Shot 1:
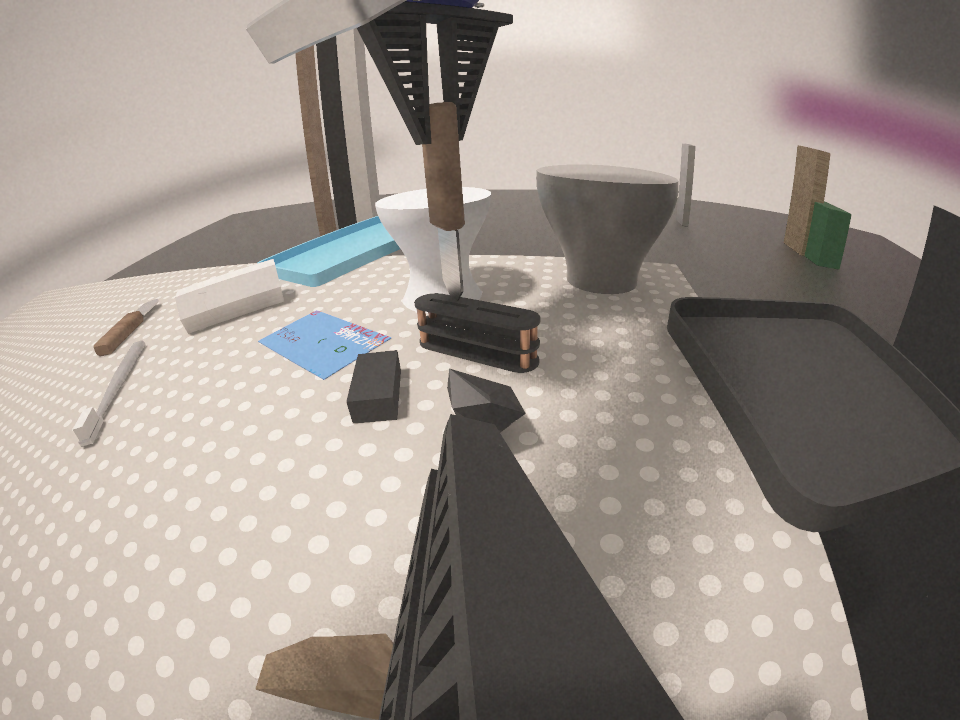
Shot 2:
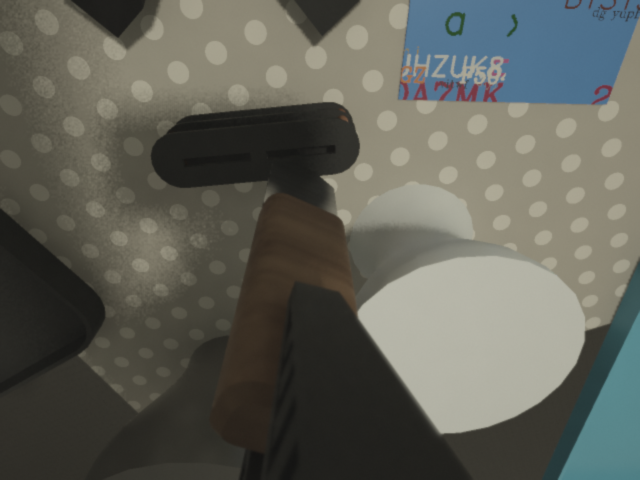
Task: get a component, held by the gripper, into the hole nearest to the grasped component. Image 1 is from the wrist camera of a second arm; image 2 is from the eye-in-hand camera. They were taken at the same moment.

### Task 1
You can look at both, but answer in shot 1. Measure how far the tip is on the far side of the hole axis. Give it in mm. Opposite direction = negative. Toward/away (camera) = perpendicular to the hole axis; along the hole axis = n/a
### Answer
5.2
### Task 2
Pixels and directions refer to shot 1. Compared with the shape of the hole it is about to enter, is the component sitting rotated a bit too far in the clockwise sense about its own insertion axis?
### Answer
Yes
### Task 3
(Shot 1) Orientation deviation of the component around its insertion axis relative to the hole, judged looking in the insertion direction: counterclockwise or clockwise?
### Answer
clockwise
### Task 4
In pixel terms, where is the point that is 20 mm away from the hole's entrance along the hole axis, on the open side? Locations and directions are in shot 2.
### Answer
(299, 172)
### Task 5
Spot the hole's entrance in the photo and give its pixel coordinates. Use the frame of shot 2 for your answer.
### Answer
(300, 152)
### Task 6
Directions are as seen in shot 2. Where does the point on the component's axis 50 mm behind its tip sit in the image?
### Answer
(301, 234)
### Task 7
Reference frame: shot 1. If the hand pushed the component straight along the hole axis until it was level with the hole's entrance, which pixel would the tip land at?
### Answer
(454, 298)
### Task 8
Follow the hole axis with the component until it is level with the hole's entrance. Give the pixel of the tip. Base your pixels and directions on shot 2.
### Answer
(303, 168)
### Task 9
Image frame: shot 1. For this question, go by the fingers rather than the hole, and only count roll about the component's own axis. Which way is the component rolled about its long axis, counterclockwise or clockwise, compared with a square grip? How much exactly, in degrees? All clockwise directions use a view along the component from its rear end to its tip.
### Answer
Clockwise, 9°
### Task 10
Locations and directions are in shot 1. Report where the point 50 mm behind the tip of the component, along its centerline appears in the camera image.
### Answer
(446, 212)
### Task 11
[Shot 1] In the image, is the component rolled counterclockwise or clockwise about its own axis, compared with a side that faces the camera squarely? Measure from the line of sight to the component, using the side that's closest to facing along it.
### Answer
Counterclockwise
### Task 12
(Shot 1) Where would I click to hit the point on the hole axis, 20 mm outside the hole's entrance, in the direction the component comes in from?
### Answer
(445, 269)
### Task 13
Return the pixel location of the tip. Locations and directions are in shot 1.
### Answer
(454, 297)
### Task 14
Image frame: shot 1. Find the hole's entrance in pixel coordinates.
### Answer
(448, 302)
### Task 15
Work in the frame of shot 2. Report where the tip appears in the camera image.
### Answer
(303, 168)
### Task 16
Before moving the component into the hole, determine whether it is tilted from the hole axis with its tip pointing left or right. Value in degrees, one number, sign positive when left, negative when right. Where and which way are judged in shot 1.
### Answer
-1
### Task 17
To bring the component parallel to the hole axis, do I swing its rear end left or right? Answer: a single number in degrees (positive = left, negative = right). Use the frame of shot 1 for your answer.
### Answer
-1
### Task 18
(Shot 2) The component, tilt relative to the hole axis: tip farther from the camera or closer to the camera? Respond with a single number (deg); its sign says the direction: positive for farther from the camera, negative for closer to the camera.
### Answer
1
